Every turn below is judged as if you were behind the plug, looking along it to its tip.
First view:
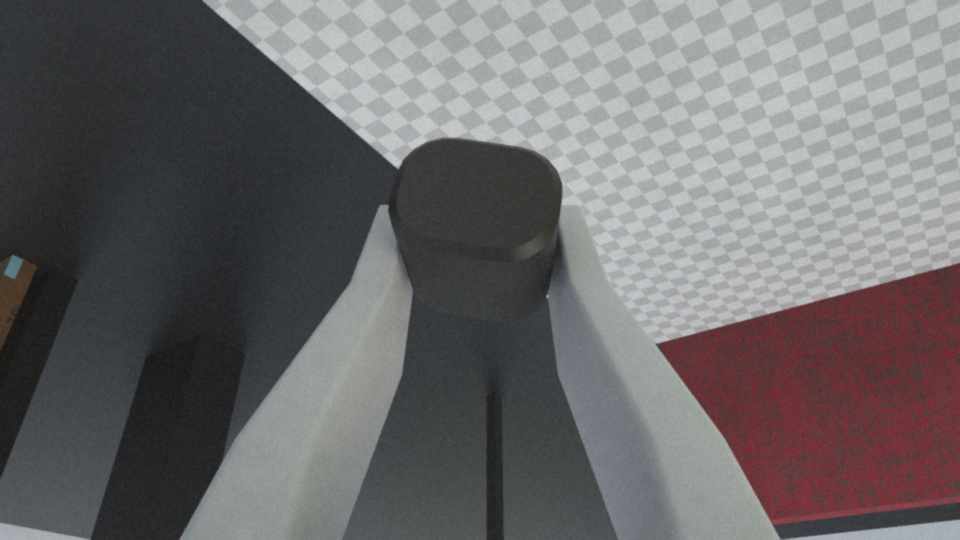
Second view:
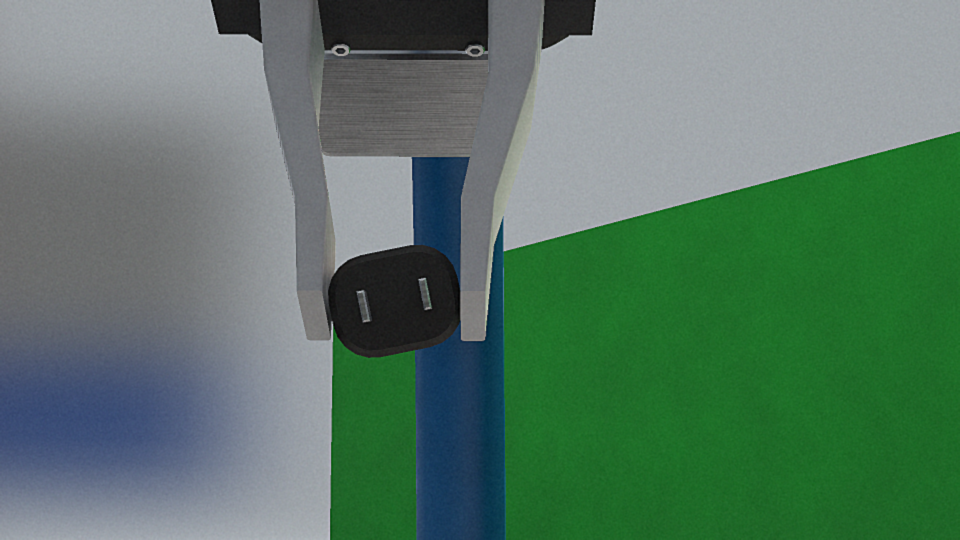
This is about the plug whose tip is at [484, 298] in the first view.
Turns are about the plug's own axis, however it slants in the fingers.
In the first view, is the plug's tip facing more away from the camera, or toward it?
Away
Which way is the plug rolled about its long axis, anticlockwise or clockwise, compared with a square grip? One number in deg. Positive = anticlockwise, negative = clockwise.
-12
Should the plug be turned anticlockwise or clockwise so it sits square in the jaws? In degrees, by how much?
12° anticlockwise
